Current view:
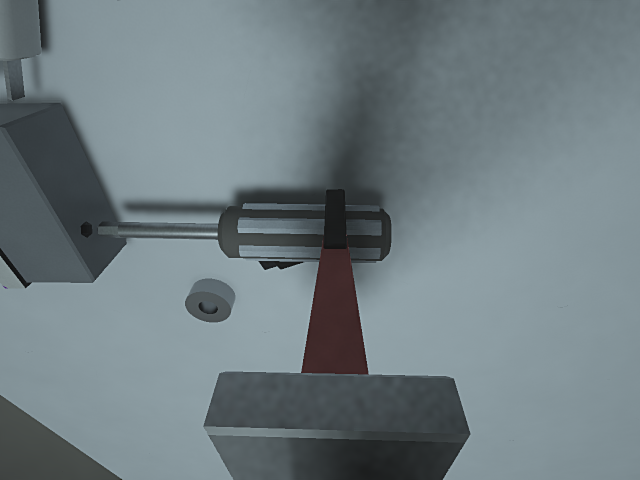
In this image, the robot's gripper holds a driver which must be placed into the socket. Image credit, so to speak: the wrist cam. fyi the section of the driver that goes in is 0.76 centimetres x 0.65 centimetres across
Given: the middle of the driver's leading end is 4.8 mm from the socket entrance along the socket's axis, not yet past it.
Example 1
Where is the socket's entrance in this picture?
(86, 229)

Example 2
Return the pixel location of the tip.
(101, 229)

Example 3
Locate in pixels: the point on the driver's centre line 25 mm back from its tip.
(154, 230)

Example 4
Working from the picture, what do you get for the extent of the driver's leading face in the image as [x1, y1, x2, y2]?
[97, 223, 106, 236]

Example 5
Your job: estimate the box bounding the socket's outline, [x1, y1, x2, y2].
[80, 221, 92, 237]

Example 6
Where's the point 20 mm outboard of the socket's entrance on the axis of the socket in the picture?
(128, 229)

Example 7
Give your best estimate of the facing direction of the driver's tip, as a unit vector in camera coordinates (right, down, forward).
[-1.00, -0.02, 0.03]

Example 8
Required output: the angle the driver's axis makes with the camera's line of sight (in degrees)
54

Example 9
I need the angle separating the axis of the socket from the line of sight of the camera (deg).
52

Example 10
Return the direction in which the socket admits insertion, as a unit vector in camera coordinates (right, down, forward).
[-1.00, 0.00, 0.04]

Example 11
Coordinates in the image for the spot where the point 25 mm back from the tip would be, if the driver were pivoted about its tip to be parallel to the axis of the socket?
(153, 229)

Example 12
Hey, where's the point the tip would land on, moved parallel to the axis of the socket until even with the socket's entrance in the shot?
(92, 229)

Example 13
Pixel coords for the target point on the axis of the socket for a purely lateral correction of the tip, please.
(96, 229)

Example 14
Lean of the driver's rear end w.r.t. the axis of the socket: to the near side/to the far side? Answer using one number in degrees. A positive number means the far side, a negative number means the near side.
1

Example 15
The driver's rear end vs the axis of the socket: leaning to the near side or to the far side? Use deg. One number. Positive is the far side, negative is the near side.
1

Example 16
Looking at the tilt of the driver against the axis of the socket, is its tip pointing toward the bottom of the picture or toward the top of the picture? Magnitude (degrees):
1° up

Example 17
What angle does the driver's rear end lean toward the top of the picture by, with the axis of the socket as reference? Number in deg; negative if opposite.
-1

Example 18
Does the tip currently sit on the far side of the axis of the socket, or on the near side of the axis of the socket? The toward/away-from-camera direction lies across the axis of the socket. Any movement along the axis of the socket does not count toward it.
Far side

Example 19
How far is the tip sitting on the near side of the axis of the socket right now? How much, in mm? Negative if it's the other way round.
-3.3

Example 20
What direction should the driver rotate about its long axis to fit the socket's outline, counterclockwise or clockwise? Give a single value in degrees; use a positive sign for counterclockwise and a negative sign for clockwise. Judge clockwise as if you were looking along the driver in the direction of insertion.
-1
